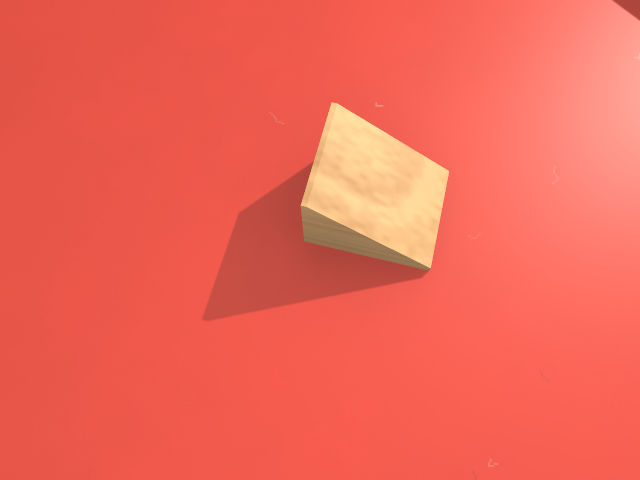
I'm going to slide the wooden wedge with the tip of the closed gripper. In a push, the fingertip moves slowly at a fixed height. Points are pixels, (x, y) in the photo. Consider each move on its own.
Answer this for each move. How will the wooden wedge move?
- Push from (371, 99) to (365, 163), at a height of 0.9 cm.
It slides along with almost no turn.
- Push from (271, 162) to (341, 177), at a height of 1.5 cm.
It slides along with almost no turn.
